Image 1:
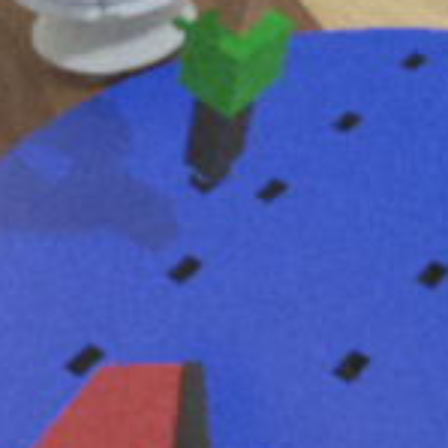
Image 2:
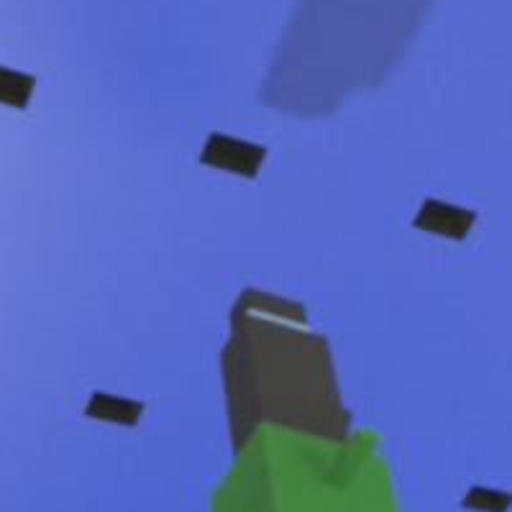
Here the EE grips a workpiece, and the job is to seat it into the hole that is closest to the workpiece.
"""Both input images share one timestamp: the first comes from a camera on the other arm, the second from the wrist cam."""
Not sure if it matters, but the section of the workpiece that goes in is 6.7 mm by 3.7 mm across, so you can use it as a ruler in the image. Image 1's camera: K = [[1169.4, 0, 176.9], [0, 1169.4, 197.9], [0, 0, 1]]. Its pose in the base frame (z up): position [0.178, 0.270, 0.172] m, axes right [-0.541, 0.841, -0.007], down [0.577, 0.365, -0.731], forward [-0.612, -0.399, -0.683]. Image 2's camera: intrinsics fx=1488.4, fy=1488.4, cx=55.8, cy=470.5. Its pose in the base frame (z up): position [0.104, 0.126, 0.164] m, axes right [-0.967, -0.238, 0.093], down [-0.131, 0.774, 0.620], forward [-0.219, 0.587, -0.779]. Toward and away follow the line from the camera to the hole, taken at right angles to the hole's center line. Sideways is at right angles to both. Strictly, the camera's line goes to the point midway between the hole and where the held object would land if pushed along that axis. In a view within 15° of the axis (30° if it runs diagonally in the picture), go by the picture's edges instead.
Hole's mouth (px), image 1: (184, 269)
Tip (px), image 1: (208, 180)
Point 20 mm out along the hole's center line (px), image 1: (184, 188)
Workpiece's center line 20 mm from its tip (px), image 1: (225, 95)
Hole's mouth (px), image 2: (232, 155)
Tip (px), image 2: (266, 307)
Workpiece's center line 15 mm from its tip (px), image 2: (285, 413)
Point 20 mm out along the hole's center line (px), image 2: (270, 246)
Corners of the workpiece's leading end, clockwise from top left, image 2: (244, 284), (304, 302), (287, 329), (227, 311)
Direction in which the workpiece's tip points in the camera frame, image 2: [-0.02, -0.73, 0.68]
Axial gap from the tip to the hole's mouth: 24 mm
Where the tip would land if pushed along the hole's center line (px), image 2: (222, 193)
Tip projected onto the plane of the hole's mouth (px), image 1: (207, 278)
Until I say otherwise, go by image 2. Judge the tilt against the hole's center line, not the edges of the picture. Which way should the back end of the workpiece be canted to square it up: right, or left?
It should be canted right.
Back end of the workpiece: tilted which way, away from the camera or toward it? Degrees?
Away from the camera, 6°
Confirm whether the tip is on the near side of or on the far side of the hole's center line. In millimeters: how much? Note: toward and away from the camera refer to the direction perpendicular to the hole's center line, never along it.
4 mm to the far side
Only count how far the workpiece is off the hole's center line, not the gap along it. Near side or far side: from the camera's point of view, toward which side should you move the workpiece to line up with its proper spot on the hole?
Near side
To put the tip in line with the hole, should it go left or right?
Right
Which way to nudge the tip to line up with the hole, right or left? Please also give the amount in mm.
3 mm right
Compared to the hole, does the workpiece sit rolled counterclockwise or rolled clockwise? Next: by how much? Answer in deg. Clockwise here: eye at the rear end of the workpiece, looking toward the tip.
1° clockwise
